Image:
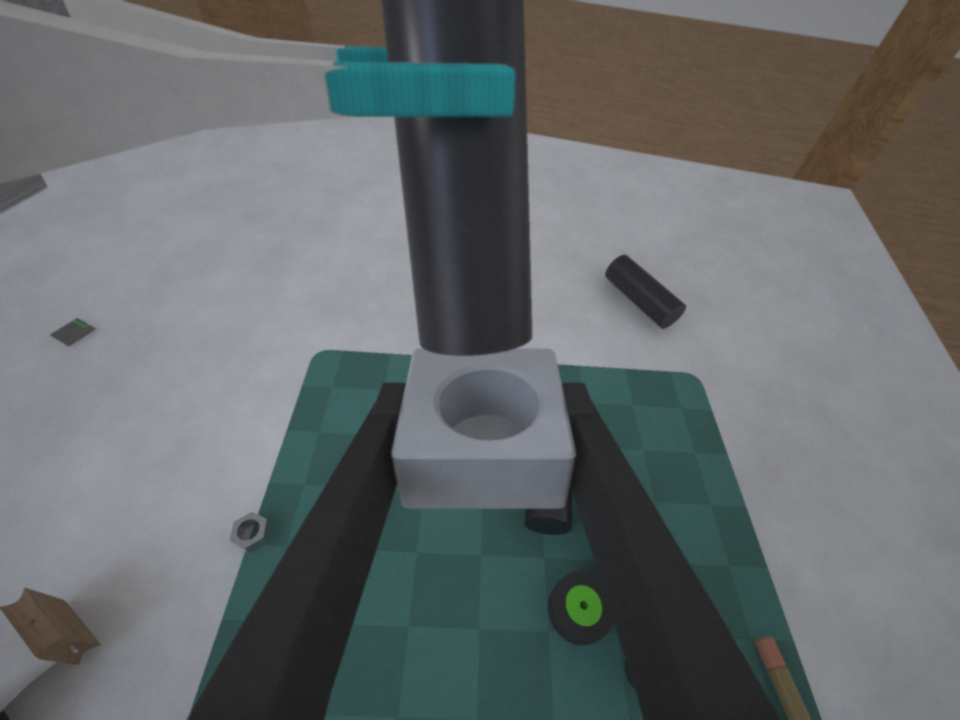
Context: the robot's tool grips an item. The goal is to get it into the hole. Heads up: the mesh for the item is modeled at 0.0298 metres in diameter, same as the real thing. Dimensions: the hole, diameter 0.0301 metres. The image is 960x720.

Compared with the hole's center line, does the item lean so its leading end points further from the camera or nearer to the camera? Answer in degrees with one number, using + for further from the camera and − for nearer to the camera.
-19
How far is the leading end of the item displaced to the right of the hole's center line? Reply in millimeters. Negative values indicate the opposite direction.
-3.6
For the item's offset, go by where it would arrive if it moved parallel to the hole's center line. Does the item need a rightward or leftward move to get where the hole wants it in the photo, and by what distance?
Rightward, 3.6 mm
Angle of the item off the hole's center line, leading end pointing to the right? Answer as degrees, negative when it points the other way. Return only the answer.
3
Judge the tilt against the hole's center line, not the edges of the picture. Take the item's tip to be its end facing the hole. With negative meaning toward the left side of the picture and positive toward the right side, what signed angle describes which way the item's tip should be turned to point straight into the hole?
-3°
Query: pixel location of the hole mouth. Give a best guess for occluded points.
[489, 398]
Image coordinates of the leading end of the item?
[476, 337]
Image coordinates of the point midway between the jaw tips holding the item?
[487, 77]
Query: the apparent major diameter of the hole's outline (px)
102
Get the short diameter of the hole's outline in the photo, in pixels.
70
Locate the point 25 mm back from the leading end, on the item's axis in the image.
[469, 240]
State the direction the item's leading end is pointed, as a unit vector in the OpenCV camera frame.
[0.06, 0.94, 0.32]
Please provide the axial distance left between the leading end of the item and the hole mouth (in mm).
22.5
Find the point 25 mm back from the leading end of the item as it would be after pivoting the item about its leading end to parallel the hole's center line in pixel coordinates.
[474, 248]
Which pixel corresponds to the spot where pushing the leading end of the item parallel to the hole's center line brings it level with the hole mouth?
[476, 400]
